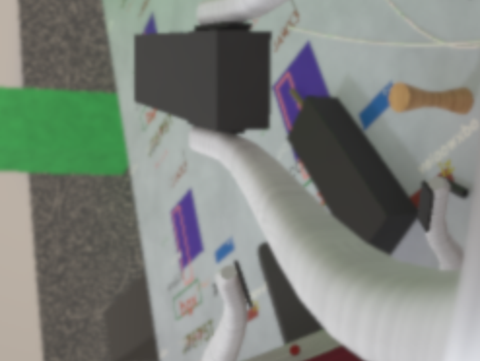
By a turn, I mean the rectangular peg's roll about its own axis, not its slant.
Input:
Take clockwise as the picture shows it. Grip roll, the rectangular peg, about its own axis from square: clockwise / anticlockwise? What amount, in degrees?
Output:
4° anticlockwise
